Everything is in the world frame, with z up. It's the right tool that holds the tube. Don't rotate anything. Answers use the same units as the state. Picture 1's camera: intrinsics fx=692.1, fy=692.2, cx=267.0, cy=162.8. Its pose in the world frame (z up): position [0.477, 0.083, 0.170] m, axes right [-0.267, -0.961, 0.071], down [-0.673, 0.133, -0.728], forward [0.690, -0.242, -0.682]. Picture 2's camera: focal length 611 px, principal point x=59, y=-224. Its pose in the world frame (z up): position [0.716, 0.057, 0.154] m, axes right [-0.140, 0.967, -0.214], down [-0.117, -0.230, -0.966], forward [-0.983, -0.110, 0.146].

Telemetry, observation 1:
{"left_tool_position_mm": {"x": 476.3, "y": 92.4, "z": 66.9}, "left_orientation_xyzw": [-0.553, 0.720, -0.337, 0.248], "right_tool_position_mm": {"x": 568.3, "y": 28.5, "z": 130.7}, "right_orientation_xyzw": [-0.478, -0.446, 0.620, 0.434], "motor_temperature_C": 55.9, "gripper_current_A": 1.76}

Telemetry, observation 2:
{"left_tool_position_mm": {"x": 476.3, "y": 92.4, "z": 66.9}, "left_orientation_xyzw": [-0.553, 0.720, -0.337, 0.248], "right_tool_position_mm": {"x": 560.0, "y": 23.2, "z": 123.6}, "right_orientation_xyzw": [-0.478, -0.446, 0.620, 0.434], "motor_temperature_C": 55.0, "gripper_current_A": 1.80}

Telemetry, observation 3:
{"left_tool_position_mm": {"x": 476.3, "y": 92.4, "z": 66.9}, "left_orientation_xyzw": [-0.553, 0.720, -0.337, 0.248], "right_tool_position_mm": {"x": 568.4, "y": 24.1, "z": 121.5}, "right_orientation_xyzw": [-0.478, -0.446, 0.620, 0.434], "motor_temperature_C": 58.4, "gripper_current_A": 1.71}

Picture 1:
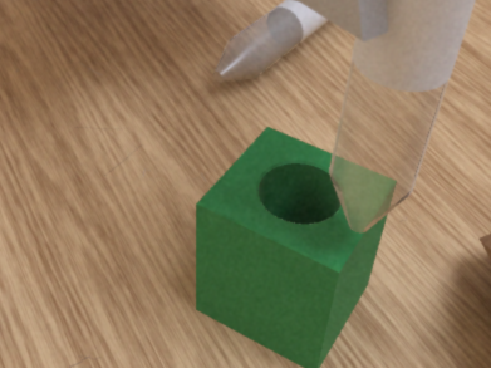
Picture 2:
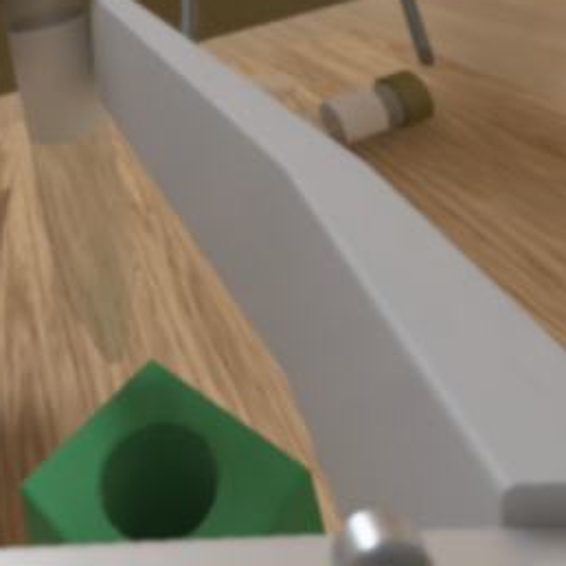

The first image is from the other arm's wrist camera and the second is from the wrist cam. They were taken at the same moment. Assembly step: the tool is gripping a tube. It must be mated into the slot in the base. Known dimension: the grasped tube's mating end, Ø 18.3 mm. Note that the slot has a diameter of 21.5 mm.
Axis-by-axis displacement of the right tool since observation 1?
{"x": 0.1, "y": -4.4, "z": -9.2}
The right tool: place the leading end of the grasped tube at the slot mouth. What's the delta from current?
{"x": 19.1, "y": 7.4, "z": -6.1}
